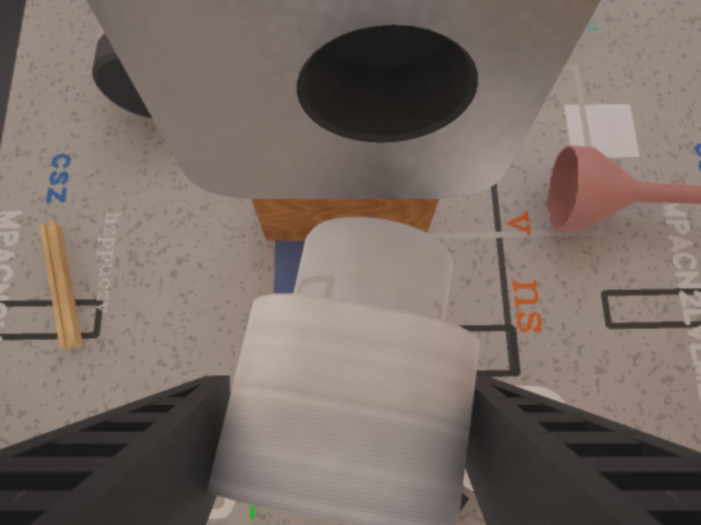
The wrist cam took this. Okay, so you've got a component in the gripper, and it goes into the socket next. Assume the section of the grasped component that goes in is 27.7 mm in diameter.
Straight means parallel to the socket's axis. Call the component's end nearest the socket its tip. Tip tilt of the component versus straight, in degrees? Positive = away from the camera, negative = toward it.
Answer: +2°
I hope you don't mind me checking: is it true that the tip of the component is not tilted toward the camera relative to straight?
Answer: Yes
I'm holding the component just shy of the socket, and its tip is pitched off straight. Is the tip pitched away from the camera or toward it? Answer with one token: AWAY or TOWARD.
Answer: AWAY
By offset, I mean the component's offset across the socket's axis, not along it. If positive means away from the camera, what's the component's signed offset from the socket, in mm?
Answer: +16 mm
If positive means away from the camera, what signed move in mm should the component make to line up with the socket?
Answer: -16 mm
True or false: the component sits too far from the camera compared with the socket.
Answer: True
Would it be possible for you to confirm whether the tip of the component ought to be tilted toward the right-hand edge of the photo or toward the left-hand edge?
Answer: It ought to be tilted toward the left-hand edge.
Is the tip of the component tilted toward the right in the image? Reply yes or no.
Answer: yes
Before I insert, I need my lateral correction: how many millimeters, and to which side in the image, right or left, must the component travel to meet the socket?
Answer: 2 mm, right
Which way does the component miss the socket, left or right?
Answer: left
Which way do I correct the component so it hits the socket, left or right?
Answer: right
